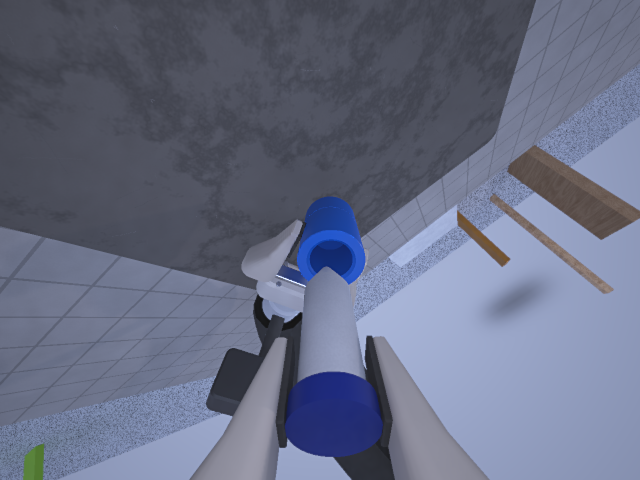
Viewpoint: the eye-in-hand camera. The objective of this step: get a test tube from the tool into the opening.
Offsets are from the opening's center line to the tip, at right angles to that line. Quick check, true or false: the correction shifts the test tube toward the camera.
True

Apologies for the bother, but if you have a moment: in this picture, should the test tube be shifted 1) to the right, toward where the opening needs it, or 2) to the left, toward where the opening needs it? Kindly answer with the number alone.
1

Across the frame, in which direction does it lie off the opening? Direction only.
left

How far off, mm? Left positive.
2.9 mm
